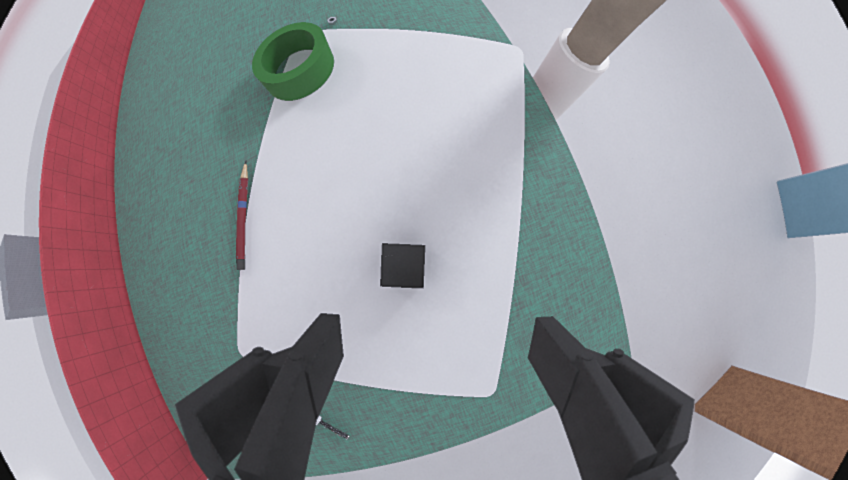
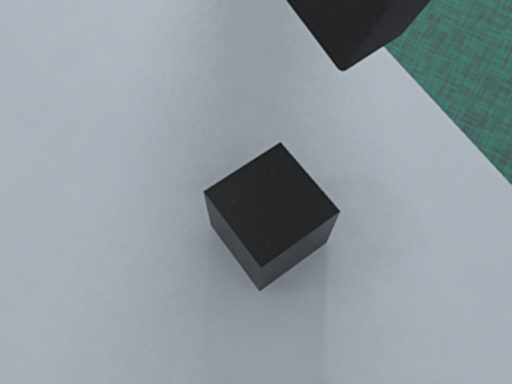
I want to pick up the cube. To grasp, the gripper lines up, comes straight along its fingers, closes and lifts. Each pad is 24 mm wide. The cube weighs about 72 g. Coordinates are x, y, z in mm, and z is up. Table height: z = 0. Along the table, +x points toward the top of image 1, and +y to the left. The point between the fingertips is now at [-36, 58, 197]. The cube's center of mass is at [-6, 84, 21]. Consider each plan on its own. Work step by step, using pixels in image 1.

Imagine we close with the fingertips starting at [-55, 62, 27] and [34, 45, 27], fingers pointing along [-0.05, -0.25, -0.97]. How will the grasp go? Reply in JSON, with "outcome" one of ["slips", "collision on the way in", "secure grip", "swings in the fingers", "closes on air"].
Open fingertips: [424, 312] and [440, 226]
Their height above the table: 27 mm
Way in: clear.
The fingers overlap it by 19 mm from their tips.
Width at the pads: 43 mm
Once gripped, the pads press on it head-on.
Weight: about 72 g
Center of mass: [403, 265]
The pads can hold that.
Answer: {"outcome": "secure grip"}

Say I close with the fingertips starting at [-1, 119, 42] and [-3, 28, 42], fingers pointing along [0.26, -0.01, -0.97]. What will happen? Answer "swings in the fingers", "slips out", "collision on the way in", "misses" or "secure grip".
Open fingertips: [366, 260] and [458, 262]
Their height above the table: 42 mm
Way in: clear.
The fingers overlap it by 4 mm from their tips.
Width at the pads: 42 mm
Once gripped, the pads press on it head-on.
Weight: about 72 g
Center of mass: [403, 265]
The pads can hold that.
Answer: secure grip

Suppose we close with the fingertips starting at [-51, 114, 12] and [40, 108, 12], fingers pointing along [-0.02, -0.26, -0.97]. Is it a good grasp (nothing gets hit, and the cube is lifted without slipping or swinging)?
Open fingertips: [376, 305] and [381, 222]
Their height above the table: 12 mm
Way in: clear.
The fingers overlap it by 23 mm from their tips.
Width at the pads: 42 mm
Once gripped, the pads press on it head-on.
Weight: about 72 g
Center of mass: [403, 265]
The pads can hold that.
Answer: Yes

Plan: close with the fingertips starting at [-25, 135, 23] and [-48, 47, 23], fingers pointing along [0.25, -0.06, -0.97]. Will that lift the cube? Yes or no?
Open fingertips: [355, 283] and [439, 305]
Their height above the table: 23 mm
Way in: clear.
The fingers overlap it by 18 mm from their tips.
They meet a corner or a slope.
That's too steep for friction to hold.
Answer: No

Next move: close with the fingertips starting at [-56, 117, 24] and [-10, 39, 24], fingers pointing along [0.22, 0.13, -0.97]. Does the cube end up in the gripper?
Open fingertips: [372, 312] and [446, 268]
Their height above the table: 24 mm
Way in: clear.
The fingers overlap it by 19 mm from their tips.
They meet a corner or a slope.
That's too steep for friction to hold.
Answer: No
